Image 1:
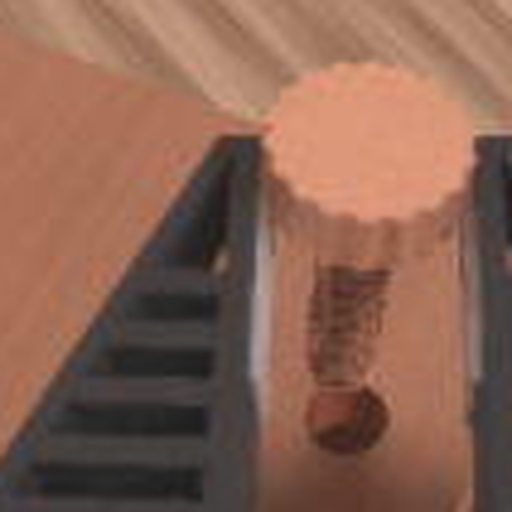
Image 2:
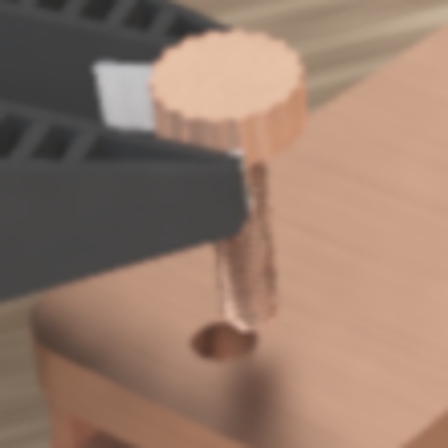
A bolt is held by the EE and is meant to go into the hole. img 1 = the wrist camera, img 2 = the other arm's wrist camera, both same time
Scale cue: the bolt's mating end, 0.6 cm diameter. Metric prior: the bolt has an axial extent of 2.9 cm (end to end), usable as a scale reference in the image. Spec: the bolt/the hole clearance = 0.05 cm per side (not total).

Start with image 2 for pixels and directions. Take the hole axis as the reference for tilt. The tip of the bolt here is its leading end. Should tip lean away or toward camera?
toward
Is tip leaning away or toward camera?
away
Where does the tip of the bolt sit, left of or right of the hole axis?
right
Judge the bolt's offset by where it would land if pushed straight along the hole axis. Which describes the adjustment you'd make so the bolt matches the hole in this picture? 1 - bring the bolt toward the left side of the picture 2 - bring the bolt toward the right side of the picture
1
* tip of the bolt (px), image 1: (338, 365)
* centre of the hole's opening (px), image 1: (346, 417)
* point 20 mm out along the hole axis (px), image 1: (344, 285)
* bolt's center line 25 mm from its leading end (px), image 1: (365, 173)
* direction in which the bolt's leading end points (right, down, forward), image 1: [-0.08, 0.65, 0.75]
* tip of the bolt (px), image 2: (250, 311)
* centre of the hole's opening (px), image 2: (224, 340)
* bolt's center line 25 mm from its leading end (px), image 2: (229, 108)
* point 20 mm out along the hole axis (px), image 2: (206, 174)
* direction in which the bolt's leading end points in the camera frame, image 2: [0.06, 0.72, 0.69]
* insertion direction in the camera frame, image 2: [0.06, 0.78, 0.62]
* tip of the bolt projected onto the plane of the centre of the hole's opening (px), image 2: (253, 340)
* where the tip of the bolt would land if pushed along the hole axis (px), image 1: (339, 387)
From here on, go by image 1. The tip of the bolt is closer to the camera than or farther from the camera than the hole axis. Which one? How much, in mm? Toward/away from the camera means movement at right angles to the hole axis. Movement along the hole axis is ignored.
farther, 3 mm
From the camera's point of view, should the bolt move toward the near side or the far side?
Toward the near side.
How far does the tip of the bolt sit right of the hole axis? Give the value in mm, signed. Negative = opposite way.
-1
